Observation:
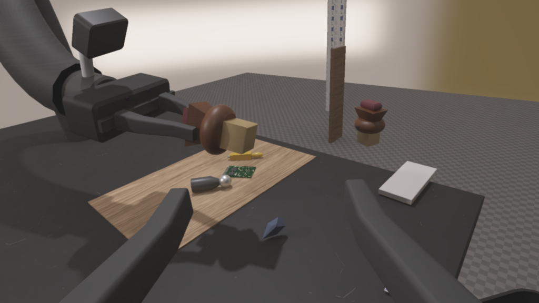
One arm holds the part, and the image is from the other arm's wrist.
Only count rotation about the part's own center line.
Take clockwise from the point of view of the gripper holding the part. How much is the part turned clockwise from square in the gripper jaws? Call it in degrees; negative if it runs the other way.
-14
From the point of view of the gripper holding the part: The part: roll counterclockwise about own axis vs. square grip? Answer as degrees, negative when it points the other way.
14
